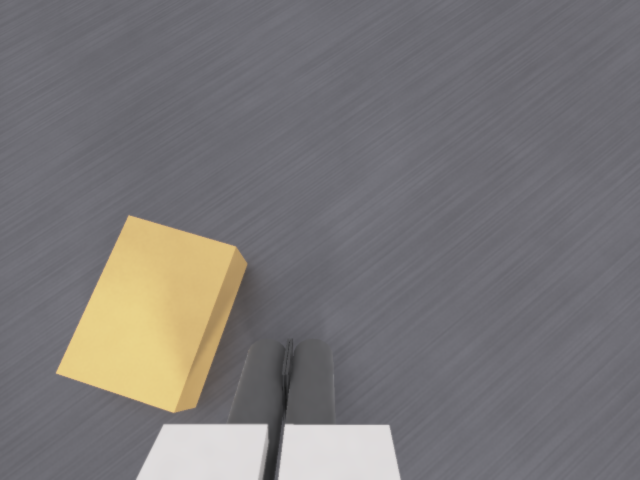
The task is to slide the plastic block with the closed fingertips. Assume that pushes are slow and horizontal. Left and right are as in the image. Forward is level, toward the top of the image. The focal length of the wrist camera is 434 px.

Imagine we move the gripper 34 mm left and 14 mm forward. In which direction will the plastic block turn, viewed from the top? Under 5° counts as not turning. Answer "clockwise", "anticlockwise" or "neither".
neither

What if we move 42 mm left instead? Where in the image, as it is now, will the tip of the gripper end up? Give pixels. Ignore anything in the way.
(154, 365)

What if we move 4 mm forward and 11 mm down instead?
(293, 355)

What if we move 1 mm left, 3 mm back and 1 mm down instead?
(288, 377)
